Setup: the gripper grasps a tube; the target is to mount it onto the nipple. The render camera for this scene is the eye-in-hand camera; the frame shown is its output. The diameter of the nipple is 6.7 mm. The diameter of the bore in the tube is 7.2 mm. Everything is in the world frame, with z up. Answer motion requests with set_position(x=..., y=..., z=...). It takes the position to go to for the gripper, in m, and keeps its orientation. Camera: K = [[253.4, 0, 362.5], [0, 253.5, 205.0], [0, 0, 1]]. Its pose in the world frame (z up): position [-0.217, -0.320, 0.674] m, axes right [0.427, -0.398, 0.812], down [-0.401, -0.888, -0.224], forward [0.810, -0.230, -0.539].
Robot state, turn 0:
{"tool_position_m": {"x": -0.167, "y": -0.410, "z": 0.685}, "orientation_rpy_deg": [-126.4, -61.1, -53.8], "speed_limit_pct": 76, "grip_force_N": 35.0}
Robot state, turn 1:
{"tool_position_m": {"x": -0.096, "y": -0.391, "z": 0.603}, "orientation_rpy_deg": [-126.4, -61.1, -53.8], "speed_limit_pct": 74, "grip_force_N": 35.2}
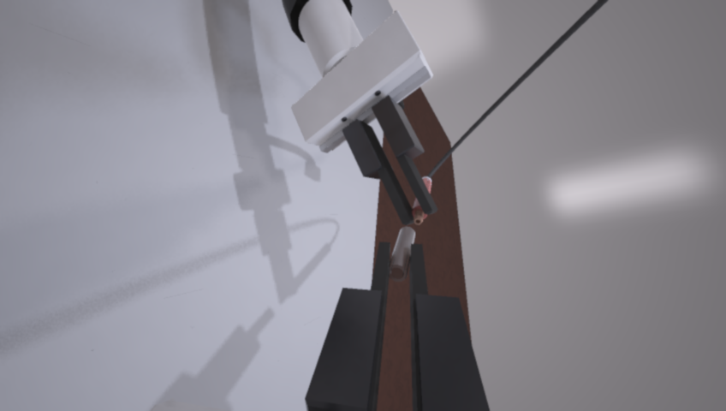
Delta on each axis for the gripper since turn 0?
{"x": 0.071, "y": 0.019, "z": -0.082}
